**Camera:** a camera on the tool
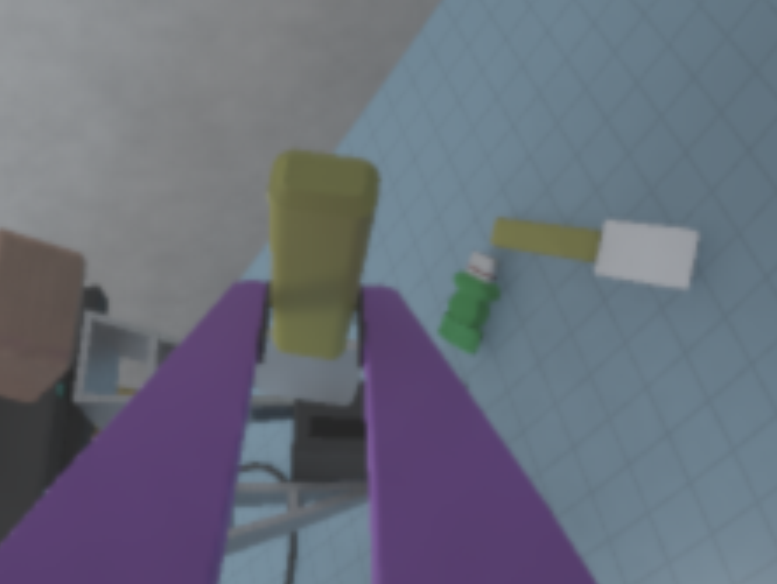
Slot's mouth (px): [360, 428]
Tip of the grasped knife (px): [304, 397]
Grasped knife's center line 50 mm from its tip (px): [310, 338]
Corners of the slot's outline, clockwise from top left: [309, 415], [412, 419], [412, 441], [308, 437]
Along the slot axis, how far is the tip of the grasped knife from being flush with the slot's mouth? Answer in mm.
Can't tell exactly from this far: about 0 to 22 mm. A closer look would settle it.
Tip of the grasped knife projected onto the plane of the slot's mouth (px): [302, 420]
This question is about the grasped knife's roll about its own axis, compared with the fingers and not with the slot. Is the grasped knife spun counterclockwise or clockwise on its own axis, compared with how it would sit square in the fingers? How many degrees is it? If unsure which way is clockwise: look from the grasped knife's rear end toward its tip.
Clockwise, 6°
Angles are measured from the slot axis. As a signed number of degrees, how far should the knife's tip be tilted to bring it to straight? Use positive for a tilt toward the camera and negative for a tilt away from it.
+8°
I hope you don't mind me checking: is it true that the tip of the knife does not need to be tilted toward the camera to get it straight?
No
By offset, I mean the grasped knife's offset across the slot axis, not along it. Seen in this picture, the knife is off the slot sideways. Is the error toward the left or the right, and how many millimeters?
Toward the left, 15.3 mm
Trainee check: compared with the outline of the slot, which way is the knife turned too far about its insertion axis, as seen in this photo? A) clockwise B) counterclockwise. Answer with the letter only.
A
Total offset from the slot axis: 15.3 mm
